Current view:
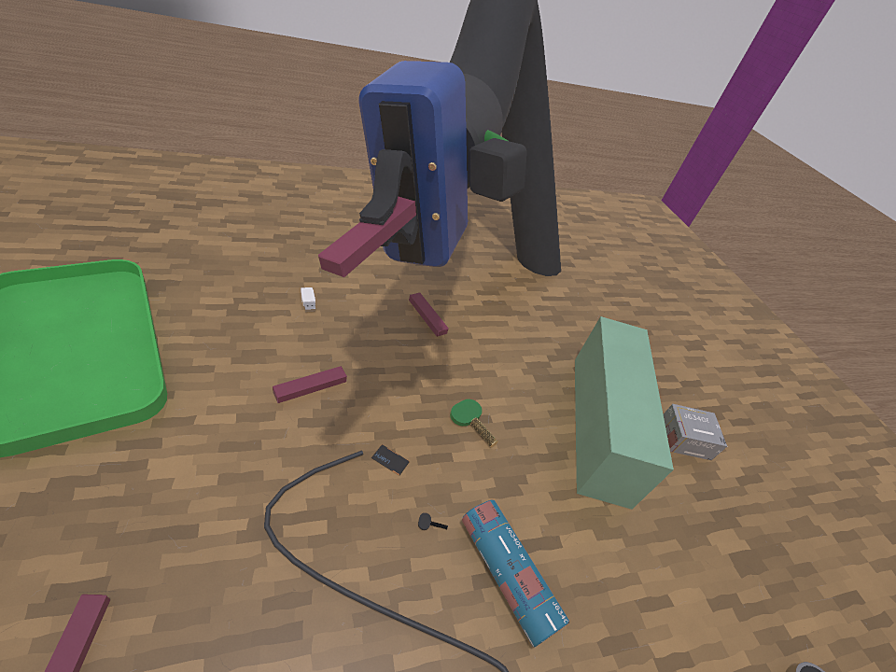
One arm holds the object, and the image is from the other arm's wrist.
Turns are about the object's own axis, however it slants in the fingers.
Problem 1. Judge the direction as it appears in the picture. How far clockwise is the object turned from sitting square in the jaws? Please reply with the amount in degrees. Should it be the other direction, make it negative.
2
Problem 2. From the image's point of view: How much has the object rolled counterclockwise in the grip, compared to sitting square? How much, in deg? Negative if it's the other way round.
-2
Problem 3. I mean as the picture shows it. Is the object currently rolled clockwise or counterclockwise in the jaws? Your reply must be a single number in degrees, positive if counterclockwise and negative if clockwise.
-2
